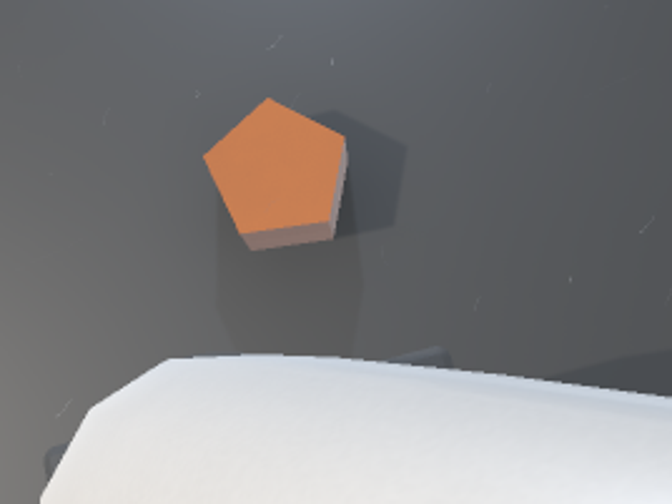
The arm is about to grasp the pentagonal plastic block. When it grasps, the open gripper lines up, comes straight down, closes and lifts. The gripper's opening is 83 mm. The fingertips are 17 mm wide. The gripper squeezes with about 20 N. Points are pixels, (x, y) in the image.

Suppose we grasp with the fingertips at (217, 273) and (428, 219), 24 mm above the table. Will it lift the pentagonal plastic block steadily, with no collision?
No.
